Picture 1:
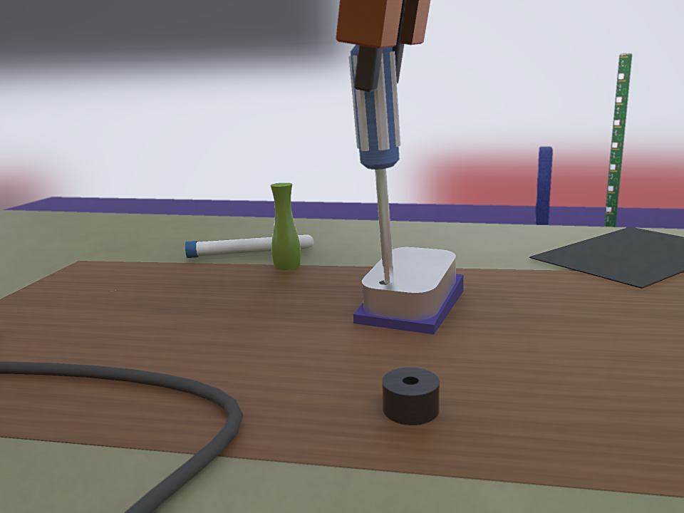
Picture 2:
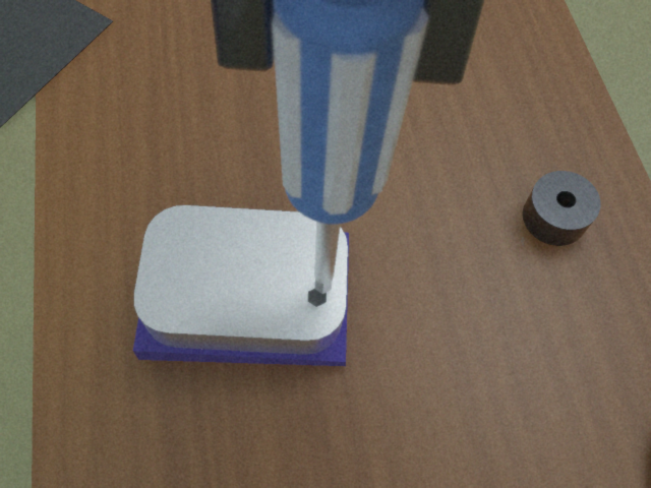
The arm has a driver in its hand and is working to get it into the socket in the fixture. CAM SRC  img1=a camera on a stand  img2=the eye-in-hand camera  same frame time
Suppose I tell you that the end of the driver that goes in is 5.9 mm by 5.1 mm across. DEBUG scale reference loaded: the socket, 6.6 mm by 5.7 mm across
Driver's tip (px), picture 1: (389, 282)
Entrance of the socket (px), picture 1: (384, 282)
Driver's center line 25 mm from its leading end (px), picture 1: (385, 238)
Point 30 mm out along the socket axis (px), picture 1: (381, 231)
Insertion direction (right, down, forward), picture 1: [0.08, 0.93, 0.36]
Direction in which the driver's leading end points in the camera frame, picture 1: [0.10, 0.94, 0.33]
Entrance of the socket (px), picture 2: (317, 296)
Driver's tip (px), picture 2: (323, 285)
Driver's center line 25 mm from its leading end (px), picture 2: (325, 255)
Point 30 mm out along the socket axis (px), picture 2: (322, 258)
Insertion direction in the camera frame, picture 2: [-0.06, 0.42, 0.91]
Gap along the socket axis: 1 mm
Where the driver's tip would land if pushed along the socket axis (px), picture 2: (323, 286)
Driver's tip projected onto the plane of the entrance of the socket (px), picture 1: (389, 284)
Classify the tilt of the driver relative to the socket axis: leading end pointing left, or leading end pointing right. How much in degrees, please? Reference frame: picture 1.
1 degree right
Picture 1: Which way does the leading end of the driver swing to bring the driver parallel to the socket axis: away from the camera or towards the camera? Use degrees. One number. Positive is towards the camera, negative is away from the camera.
-2
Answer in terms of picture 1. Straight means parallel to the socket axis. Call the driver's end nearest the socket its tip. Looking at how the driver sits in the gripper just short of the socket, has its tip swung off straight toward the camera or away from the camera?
Its tip has swung 2° toward the camera.
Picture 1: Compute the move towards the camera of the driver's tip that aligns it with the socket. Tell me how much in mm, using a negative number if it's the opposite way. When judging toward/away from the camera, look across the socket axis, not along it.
-3
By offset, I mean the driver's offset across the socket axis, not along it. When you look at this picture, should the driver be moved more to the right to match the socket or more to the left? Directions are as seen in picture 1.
left
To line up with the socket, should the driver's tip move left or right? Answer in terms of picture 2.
Left
